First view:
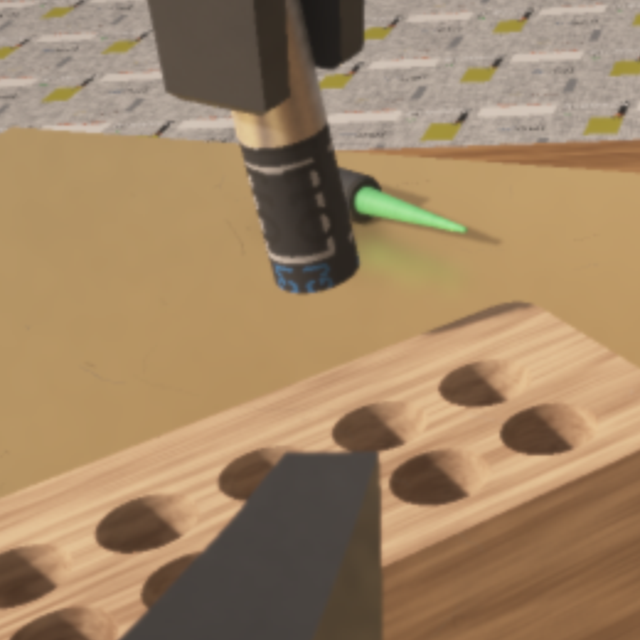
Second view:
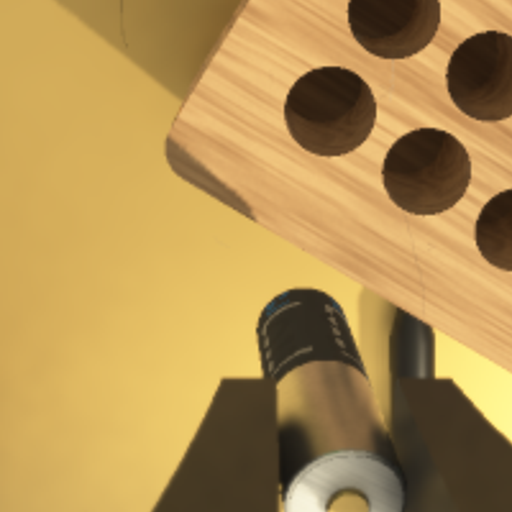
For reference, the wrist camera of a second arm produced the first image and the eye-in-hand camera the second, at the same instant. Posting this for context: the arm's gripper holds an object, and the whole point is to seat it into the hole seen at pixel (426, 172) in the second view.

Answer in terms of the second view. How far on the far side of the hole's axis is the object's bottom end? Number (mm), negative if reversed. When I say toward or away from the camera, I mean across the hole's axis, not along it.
15.1

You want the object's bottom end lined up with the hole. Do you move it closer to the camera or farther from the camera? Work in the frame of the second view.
closer

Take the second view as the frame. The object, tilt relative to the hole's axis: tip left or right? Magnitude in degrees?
left, 4°

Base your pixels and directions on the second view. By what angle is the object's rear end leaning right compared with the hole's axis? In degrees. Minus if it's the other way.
4

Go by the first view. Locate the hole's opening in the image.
(379, 426)

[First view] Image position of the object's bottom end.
(318, 272)

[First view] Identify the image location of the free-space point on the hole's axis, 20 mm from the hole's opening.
(359, 310)

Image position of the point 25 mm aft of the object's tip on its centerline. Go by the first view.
(285, 137)

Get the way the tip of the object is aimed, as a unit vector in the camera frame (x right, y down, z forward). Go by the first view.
[0.15, 0.88, 0.46]

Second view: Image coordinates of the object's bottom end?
(301, 329)

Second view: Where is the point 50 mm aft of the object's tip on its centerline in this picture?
(347, 504)

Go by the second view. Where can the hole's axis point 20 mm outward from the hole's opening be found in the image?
(447, 206)

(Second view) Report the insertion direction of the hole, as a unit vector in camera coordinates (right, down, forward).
[0.00, -0.31, 0.95]

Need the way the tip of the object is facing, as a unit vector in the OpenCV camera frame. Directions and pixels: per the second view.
[-0.08, -0.31, 0.95]

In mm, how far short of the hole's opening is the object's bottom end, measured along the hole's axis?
13.8 mm

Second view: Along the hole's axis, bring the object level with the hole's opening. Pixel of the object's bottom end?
(299, 296)

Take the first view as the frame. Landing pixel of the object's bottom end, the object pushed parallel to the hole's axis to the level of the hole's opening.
(331, 346)
